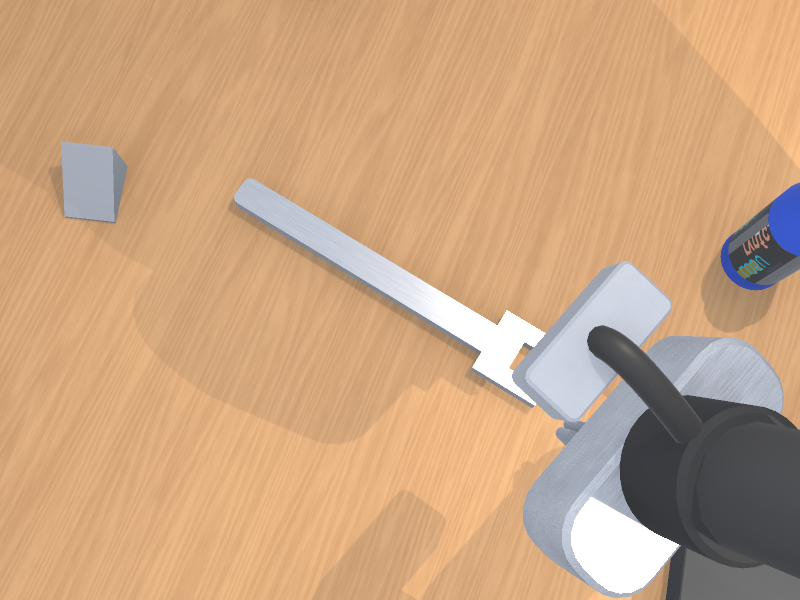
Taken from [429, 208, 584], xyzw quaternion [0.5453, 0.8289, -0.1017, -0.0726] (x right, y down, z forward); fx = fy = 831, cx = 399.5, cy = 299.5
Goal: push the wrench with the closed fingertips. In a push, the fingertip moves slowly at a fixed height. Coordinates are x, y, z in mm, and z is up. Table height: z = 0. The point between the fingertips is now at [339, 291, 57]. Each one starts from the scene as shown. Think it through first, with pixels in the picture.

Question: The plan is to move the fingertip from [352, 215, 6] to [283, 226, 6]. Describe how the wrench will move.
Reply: Center of mass: [406, 290]
Path: [444, 412] to [495, 328]
Looking along the push, its line passes 69 mm right of the center of mass.
Pushing on the right turns it counterclockwise.
Answer: It slides, and turns counterclockwise by about 15° (seen from above).

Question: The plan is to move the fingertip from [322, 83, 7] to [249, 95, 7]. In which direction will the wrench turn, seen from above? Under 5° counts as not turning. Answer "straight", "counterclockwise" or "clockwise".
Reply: Center of mass: [406, 290]
Path: [290, 300] to [347, 217]
Looking along the push, its line passes 66 mm left of the center of mass.
Pushing on the left turns it clockwise.
Answer: clockwise

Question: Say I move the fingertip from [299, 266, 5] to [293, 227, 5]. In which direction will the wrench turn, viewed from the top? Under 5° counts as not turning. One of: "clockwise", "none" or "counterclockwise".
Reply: Center of mass: [406, 290]
Path: [539, 371] to [491, 342]
The line of the push goes through the center of mass.
That leaves almost no lever to turn it.
Answer: none

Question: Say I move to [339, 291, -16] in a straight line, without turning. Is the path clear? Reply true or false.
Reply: Path of the gripper's tip: [567, 431] to [546, 441]
Height above the table: 57 mm to -16 mm
After 56 mm, a finger hits the table at [560, 441].
Answer: false
